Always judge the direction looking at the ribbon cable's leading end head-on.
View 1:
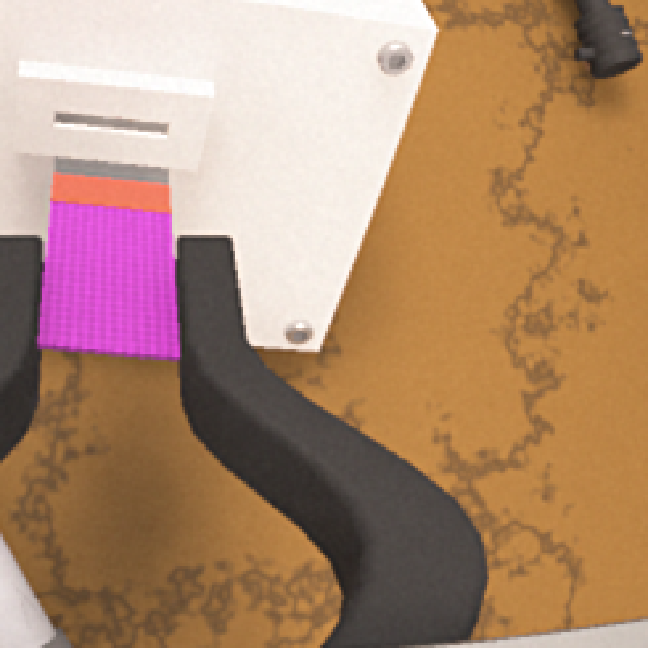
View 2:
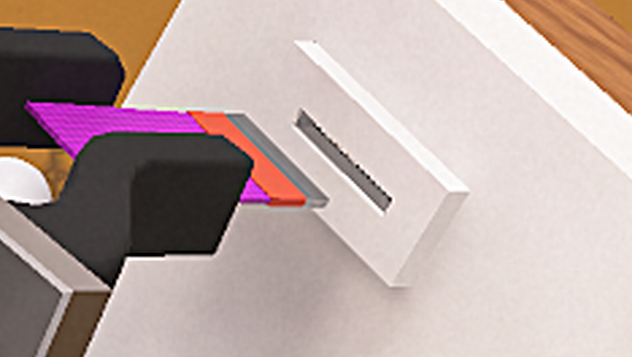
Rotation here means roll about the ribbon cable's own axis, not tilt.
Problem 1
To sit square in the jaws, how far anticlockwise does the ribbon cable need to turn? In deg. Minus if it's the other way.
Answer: -7
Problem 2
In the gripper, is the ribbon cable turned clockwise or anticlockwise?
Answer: Anticlockwise
